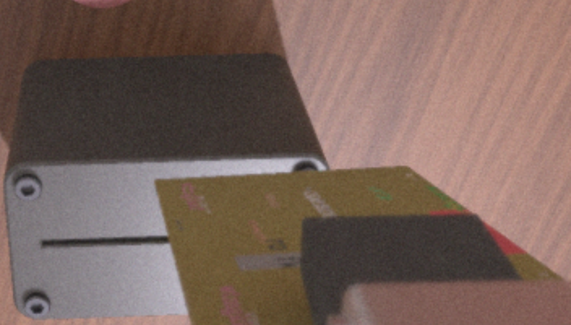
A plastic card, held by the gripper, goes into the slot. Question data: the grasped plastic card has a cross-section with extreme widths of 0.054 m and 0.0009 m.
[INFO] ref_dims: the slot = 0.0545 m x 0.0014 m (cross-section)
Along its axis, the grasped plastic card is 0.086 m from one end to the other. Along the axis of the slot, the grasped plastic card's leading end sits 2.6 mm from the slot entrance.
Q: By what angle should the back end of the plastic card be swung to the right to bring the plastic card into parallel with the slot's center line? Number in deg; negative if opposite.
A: -5

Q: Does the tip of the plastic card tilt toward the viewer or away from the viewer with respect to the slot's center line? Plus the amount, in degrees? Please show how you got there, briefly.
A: Tip at (281, 174)
20 mm back along its center line: (301, 199)
If it were straight, that would be at (298, 229)
The difference has a component of 25.5 px toward the viewer
At about 4.31 px/mm, that's 25.5 / 4.31 = 5.9 mm
Its back end leans asin(5.9 / 20) = 17° that way, so its tip points away from the viewer
So: away, 17°

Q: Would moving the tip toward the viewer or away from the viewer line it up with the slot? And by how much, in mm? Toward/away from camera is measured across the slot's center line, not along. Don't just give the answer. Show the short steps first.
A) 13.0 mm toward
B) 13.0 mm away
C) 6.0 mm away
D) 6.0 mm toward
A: Tip at (281, 174), slot at (165, 239)
Gap along the axis ≈ 2.6 mm
Pushed straight in, it lands at (279, 167)
Its miss has a component of 50.2 px toward the viewer
Scale that way ≈ 3.85 px/mm
Offset = 50.2 / 3.85 = 13.0 mm
So: B

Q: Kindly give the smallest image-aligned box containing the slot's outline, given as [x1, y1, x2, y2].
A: [45, 233, 283, 246]

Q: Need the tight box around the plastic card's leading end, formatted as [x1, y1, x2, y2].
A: [160, 165, 400, 182]
